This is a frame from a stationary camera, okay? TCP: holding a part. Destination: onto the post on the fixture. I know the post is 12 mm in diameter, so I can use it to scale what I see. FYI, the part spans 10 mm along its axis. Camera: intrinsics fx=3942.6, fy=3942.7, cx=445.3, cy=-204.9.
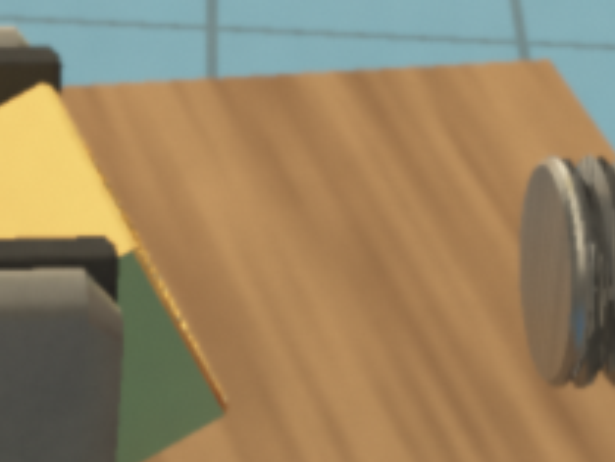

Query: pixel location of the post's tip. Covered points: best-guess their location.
(544, 272)
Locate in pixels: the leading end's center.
(140, 245)
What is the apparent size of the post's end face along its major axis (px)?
229 px
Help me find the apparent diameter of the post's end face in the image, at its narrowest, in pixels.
54 px
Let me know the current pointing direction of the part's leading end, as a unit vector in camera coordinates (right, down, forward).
[0.87, -0.48, 0.11]
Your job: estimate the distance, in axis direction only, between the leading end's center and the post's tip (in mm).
18.8 mm
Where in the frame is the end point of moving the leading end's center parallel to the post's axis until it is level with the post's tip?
(490, 235)
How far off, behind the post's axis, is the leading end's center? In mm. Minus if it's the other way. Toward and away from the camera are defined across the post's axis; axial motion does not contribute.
11.6
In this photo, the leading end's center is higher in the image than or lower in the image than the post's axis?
Higher
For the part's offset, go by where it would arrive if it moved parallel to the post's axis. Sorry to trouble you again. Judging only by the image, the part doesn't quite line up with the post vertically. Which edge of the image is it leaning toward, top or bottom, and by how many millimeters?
Top, 2.0 mm
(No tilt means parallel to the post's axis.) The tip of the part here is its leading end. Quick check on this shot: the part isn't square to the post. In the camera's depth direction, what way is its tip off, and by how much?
Toward the camera, 9°
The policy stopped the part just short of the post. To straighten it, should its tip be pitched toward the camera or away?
Its tip should be pitched away from the camera.
